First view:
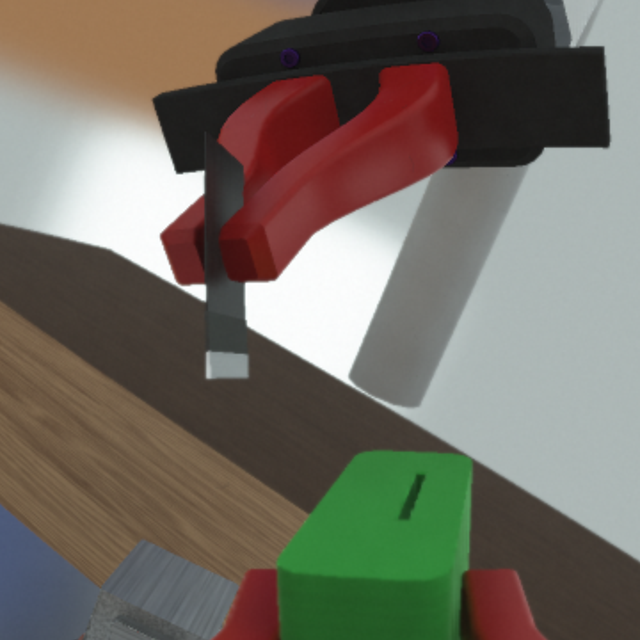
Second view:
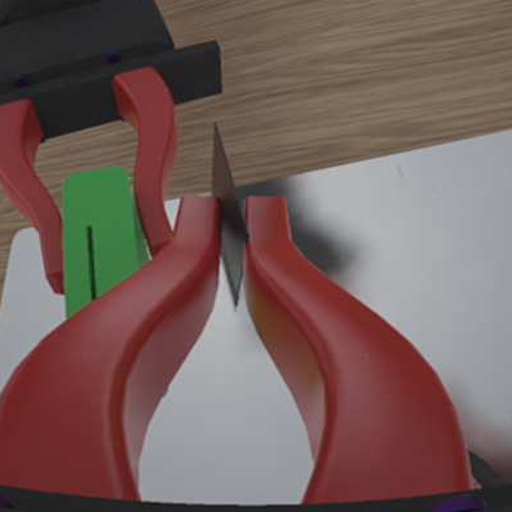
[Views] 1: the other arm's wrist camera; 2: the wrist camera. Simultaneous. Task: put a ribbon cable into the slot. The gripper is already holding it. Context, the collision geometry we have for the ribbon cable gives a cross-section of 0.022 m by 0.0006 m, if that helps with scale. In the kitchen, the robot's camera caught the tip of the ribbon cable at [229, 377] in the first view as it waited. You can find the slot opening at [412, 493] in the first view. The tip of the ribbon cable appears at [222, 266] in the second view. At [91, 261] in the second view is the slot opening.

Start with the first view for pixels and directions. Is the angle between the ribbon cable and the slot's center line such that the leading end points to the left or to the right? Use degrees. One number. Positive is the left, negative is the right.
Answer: -1
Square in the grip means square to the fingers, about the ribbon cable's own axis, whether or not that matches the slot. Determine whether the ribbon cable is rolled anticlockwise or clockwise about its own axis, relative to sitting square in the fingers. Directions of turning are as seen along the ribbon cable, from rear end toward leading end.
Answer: anticlockwise
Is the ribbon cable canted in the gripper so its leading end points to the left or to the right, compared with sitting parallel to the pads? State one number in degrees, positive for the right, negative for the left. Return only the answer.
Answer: 3
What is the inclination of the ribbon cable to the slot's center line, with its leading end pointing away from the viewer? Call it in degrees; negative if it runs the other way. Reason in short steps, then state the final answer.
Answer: If it were straight, the ribbon cable would be seen about 82° from end-on
It's seen about 90° from end-on
Its rear end leans 90 - 82 = 8° away from the viewer, so its leading end points toward the viewer
Answer: -8
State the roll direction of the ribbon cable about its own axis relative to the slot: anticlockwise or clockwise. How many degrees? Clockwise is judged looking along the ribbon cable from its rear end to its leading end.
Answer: anticlockwise, 4°
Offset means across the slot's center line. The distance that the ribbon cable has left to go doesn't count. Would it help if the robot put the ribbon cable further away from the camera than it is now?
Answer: No
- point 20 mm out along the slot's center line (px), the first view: [414, 349]
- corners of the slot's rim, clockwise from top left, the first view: [416, 472], [425, 472], [407, 519], [396, 519]
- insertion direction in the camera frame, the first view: [-0.01, 0.95, 0.31]
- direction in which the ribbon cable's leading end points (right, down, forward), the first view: [0.02, 0.98, 0.17]
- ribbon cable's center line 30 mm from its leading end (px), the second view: [228, 199]
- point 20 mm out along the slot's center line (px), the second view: [72, 216]
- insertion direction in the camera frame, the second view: [0.01, 0.65, 0.76]
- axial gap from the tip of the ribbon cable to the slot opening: 13.4 mm
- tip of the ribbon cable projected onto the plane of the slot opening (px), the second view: [224, 294]
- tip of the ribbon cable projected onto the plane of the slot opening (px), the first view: [232, 458]
